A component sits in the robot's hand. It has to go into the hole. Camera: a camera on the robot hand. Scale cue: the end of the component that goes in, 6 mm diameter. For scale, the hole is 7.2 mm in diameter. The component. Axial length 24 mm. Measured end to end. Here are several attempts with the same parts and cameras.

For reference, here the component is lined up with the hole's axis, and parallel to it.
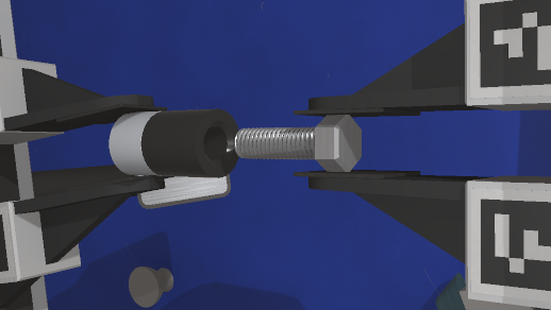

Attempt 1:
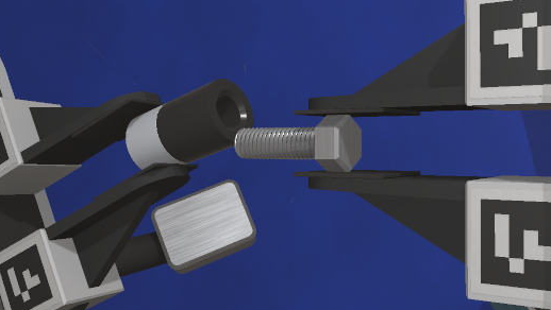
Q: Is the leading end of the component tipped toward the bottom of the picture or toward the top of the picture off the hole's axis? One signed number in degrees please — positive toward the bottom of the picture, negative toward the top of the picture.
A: -16

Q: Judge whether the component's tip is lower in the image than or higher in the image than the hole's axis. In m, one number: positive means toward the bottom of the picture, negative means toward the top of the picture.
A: 0.0069

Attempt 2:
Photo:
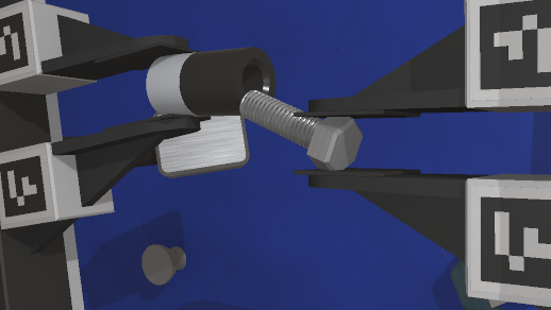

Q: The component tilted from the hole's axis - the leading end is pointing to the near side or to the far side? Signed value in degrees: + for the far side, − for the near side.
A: 5

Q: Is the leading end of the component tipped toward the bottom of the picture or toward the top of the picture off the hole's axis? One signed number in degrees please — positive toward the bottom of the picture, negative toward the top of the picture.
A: -21

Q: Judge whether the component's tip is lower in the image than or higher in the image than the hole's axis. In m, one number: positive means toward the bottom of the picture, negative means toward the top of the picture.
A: 0.0044

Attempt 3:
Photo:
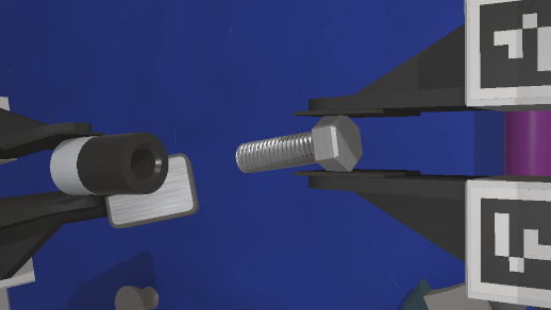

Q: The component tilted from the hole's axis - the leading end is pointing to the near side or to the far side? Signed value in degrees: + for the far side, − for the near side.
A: 1

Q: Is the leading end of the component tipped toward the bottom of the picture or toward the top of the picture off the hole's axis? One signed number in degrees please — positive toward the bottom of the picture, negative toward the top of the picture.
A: 5
